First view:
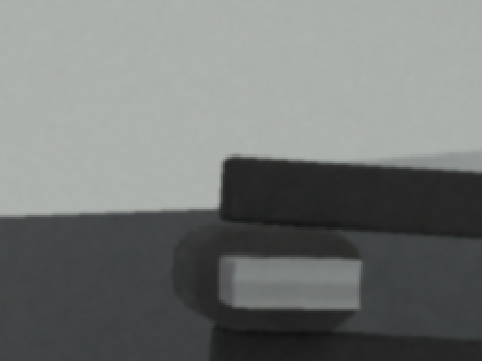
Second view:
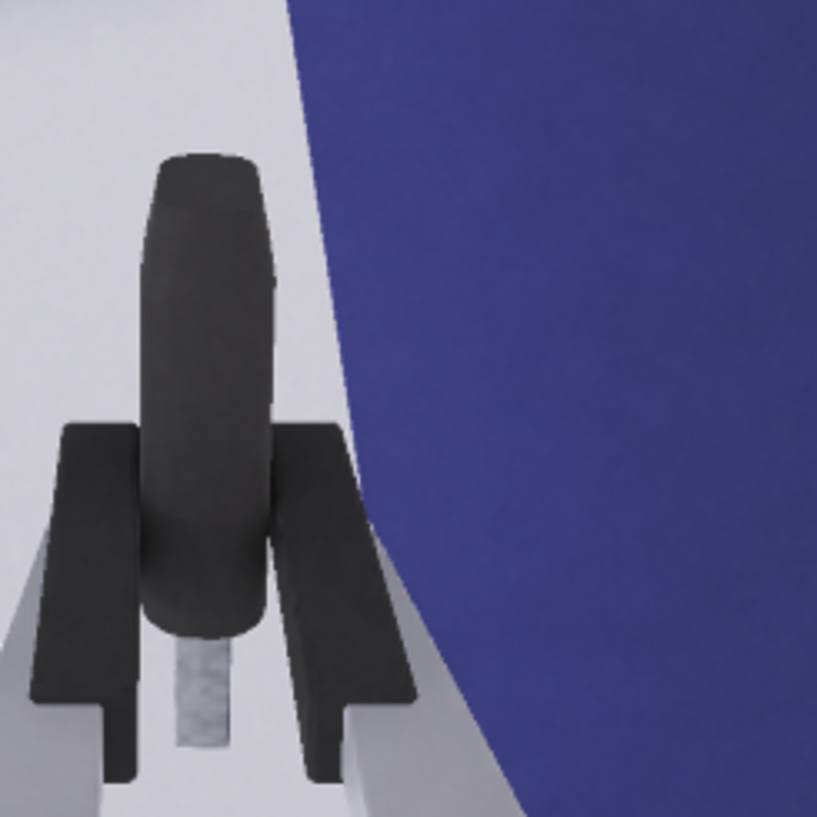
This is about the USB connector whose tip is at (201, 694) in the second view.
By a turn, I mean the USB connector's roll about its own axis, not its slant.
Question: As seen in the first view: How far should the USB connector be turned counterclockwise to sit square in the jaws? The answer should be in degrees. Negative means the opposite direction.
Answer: -3

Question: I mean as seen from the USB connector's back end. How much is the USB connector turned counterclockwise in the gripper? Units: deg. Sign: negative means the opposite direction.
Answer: -3

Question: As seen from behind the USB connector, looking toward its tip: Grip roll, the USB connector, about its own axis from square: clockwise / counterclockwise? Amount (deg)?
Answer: clockwise, 3°

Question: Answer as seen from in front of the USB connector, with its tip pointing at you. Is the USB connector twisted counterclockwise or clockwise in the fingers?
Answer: counterclockwise
